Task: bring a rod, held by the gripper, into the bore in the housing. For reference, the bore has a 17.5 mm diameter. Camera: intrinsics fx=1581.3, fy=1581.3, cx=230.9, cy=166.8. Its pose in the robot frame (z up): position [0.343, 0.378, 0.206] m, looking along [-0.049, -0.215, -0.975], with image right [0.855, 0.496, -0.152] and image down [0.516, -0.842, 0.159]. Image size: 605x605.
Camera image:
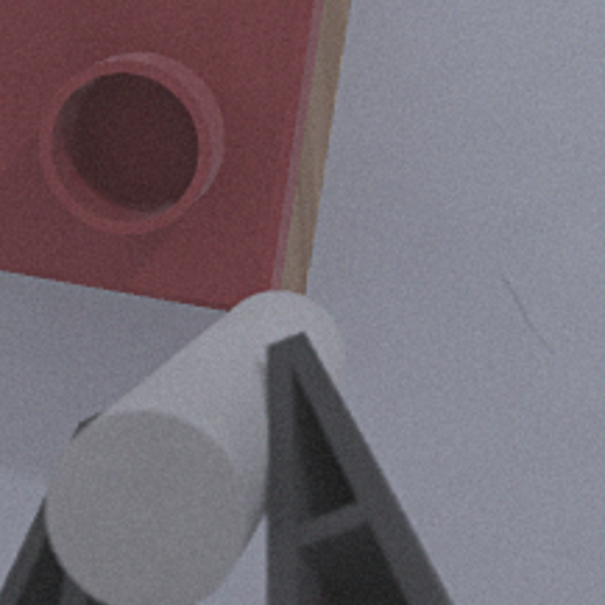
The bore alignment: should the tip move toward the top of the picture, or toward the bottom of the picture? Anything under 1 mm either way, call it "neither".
up

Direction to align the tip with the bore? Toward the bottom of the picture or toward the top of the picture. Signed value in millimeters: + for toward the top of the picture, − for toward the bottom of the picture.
18.1

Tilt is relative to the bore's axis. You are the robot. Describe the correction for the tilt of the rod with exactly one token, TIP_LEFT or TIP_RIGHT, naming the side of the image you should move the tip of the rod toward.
TIP_LEFT

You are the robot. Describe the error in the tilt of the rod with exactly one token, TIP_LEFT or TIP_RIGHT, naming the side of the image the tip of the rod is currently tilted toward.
TIP_RIGHT

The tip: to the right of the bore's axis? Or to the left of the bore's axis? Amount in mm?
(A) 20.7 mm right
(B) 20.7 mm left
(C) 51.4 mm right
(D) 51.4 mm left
A

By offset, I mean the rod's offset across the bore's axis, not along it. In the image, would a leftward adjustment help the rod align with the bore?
Yes

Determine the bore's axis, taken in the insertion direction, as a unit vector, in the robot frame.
[0.00, 0.00, -1.00]

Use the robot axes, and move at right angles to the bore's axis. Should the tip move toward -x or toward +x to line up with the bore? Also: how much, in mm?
-x, 27.0 mm

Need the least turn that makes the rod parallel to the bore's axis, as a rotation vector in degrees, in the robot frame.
[4, 4, 0]

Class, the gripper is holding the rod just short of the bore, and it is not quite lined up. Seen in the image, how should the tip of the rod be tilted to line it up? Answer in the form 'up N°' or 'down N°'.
up 6°

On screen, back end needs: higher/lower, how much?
Lower, 6°

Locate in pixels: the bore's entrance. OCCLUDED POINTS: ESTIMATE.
(124, 148)

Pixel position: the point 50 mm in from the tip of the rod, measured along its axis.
(175, 477)

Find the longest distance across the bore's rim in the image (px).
151 px

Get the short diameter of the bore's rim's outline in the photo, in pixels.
145 px

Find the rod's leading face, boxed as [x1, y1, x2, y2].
[214, 291, 345, 422]

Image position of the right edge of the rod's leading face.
(345, 359)

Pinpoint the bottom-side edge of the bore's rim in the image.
(125, 222)

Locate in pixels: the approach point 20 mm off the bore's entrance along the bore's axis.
(82, 176)

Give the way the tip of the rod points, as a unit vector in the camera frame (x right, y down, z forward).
[0.18, -0.05, 0.98]

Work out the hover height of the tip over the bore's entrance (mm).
20.9 mm

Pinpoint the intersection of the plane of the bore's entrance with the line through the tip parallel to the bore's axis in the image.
(301, 306)
